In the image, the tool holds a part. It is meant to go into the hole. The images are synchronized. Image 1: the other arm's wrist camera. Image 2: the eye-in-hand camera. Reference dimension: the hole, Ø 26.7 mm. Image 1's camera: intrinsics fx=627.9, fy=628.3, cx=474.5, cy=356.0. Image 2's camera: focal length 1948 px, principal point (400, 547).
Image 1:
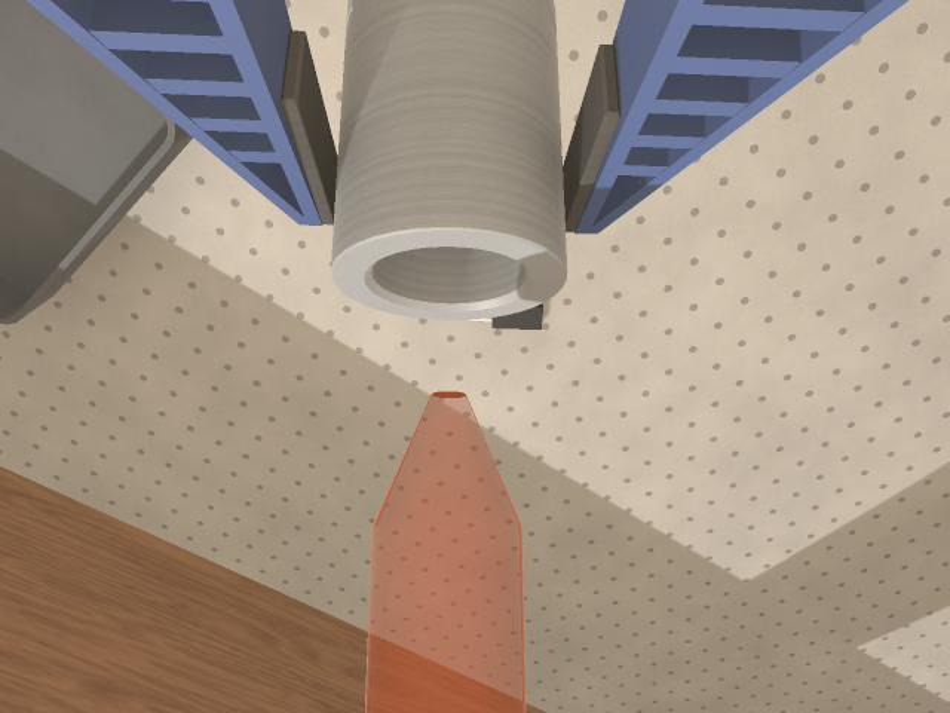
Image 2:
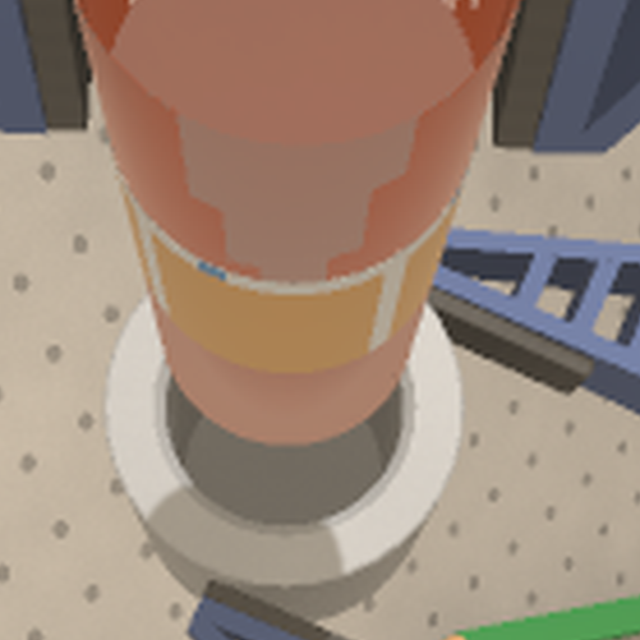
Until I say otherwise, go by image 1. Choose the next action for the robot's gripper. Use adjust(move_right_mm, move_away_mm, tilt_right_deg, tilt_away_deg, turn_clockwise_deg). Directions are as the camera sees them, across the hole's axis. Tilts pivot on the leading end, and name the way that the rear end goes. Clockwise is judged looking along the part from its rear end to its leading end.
adjust(0.0, 0.0, 0, 0, 0)
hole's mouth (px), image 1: (449, 283)
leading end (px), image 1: (448, 394)
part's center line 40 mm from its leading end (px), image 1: (446, 660)
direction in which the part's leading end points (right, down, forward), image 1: [0.00, -0.96, 0.27]
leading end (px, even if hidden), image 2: (286, 368)
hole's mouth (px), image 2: (285, 405)
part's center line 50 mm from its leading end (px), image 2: (289, 228)
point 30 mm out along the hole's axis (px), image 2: (286, 345)
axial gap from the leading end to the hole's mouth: 19.6 mm
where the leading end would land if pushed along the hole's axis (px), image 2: (285, 405)
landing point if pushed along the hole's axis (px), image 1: (449, 283)
